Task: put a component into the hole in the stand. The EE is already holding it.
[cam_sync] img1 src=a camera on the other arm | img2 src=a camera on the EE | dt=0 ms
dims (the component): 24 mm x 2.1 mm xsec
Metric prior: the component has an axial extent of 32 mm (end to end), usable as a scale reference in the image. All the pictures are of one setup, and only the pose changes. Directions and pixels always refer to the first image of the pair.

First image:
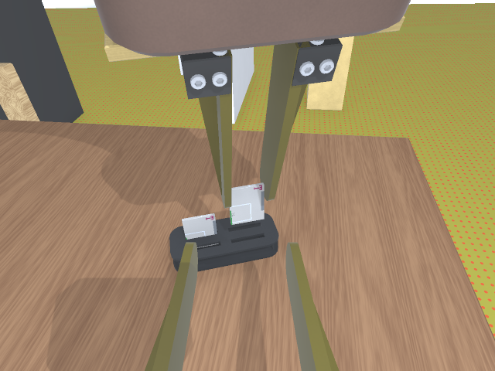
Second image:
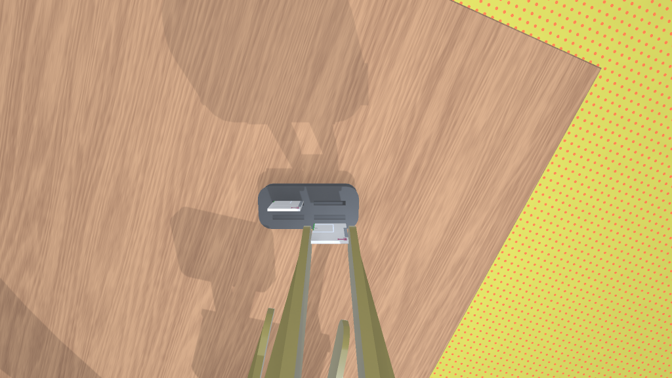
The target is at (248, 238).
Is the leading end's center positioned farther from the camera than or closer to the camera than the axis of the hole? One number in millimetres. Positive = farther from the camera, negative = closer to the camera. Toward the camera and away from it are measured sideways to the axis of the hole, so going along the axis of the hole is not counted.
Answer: 0.0
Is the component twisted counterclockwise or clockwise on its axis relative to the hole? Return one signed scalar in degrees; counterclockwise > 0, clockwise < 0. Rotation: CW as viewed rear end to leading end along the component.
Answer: 0
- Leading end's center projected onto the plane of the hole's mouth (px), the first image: (248, 238)
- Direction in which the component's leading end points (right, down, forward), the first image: [0.04, 0.77, 0.64]

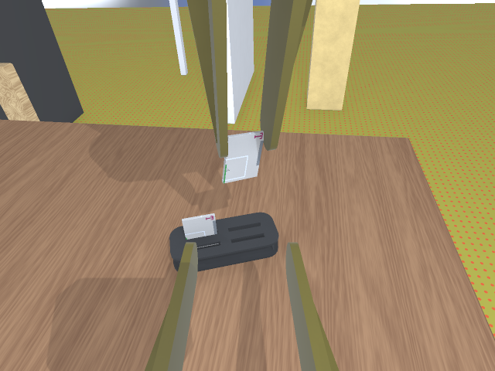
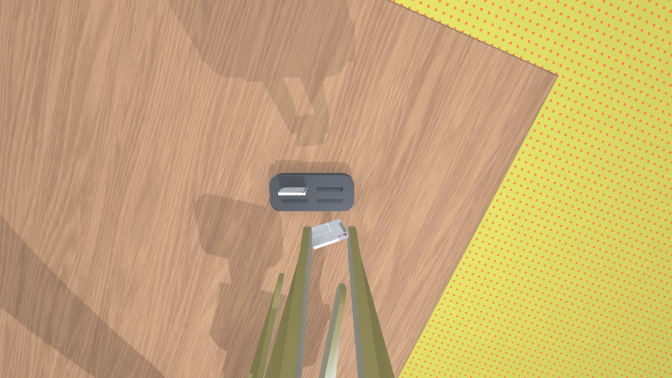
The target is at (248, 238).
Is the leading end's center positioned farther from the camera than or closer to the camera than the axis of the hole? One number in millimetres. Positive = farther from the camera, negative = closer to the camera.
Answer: -3.4
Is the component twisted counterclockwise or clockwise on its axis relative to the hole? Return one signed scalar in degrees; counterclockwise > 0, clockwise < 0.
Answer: 16
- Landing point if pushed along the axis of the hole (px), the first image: (243, 241)
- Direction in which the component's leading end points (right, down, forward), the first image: [-0.12, 0.79, 0.60]

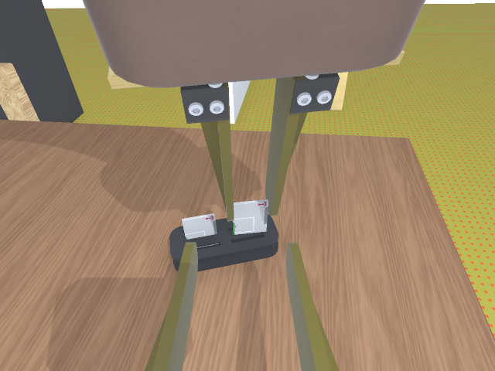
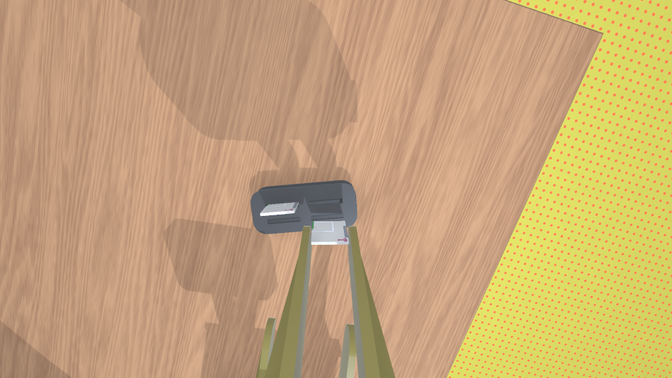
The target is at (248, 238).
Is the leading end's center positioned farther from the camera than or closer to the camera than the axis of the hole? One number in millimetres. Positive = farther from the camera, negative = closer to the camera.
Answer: -1.5
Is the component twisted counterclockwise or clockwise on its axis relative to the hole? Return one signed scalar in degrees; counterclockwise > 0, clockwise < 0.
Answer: -5
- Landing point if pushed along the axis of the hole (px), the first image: (250, 239)
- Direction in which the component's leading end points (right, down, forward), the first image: [0.01, 0.71, 0.70]
